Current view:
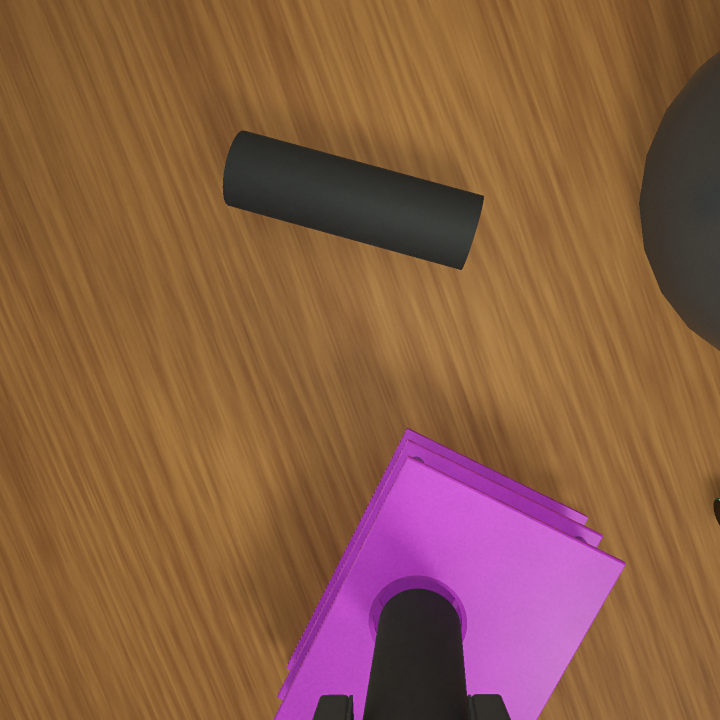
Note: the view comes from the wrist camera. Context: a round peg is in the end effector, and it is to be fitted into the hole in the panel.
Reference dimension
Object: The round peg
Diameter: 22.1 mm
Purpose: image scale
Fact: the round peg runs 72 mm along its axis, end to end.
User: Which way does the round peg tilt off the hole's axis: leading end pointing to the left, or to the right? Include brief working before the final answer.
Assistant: Leading end at (419, 627)
30 mm back along its center line: (416, 701)
If it were straight, that would be at (422, 701)
The difference has a component of 5.9 px to the left
At about 4.58 px/mm, that's 5.9 / 4.58 = 1.3 mm
Its rear end leans asin(1.3 / 30) = 2° that way, so its leading end points to the right
Answer: Right
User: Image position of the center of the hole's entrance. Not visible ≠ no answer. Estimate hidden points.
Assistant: (417, 622)
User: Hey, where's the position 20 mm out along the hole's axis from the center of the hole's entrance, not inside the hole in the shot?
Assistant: (419, 666)
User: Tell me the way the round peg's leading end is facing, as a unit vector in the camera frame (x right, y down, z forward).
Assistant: [0.11, -0.11, 0.99]
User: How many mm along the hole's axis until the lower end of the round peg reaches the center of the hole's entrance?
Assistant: 2.5 mm
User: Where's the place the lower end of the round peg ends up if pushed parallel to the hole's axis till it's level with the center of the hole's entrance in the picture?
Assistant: (419, 622)
